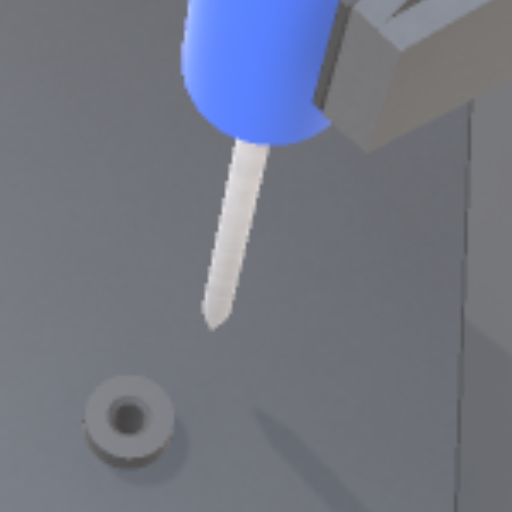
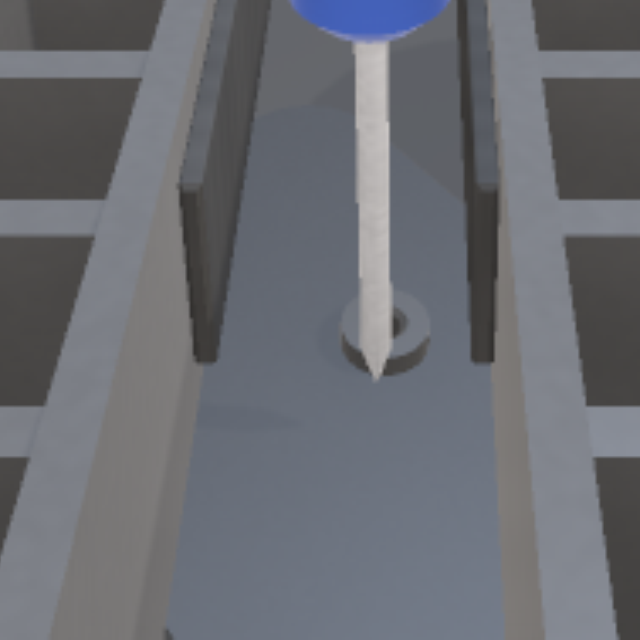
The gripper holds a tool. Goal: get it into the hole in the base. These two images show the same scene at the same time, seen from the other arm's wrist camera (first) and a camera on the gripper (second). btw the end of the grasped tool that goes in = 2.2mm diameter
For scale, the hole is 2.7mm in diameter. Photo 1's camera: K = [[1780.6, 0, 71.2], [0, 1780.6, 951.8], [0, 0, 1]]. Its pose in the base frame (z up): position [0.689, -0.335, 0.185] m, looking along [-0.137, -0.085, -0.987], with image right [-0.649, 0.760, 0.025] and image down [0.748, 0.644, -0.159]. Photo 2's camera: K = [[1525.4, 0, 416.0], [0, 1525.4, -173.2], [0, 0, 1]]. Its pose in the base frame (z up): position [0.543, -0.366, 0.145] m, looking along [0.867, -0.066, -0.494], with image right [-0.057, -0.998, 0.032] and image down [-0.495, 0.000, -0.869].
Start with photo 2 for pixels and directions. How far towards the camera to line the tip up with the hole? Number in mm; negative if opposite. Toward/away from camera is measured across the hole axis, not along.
-8.9
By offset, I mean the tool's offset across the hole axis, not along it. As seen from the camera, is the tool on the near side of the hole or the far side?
near
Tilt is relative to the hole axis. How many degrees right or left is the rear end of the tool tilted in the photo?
2° left.
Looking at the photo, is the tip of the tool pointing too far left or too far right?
It's pointing too far right.
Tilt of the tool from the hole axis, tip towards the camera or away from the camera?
Towards
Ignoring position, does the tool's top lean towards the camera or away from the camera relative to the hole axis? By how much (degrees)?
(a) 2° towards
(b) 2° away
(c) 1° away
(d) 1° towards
b
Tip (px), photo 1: [212, 328]
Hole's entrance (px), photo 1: [129, 416]
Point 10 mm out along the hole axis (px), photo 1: [137, 357]
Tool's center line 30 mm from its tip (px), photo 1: [258, 116]
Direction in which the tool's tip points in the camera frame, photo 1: [-0.02, 0.11, 0.99]
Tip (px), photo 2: [376, 379]
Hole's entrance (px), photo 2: [385, 322]
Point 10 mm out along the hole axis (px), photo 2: [388, 233]
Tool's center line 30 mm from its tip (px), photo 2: [371, 60]
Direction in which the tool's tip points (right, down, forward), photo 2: [0.00, 0.89, 0.46]
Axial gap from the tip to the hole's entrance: 3.6 mm
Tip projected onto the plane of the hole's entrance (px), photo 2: [375, 410]
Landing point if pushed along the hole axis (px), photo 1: [207, 349]
